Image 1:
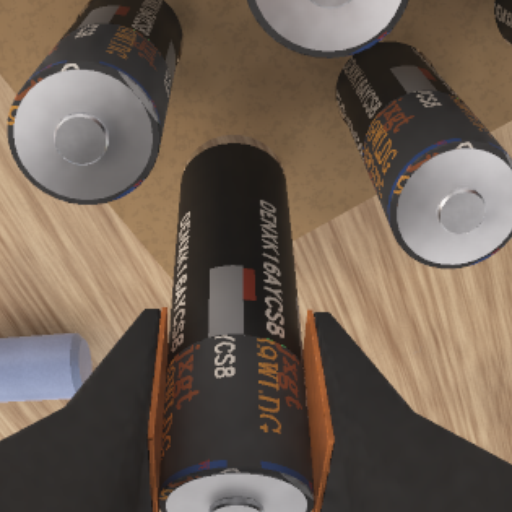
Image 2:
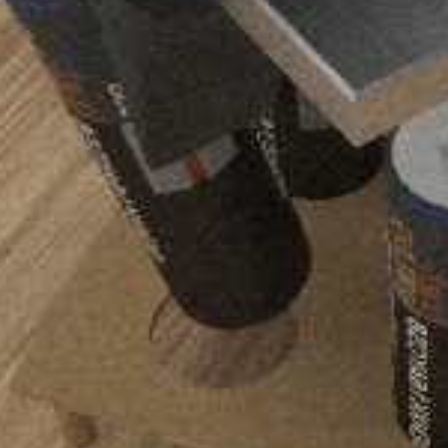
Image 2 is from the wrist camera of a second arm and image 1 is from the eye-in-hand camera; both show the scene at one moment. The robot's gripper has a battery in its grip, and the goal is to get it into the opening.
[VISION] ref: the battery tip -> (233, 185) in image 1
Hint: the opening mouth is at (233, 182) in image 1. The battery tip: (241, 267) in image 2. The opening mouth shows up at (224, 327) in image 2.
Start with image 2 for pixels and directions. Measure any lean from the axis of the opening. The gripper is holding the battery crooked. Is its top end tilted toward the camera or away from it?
toward
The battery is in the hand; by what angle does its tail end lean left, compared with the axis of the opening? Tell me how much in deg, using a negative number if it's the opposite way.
10
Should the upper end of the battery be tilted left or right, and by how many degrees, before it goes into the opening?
Right, 10 degrees
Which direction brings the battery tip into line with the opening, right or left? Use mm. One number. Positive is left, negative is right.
3.8
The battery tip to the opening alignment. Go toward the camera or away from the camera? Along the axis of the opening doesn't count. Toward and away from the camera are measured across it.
Toward
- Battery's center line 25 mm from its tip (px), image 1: (234, 272)
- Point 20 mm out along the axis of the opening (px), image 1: (235, 227)
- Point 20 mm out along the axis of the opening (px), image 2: (209, 240)
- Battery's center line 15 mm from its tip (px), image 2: (212, 209)
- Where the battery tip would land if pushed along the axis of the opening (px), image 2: (248, 312)
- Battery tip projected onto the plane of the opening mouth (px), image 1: (232, 163)
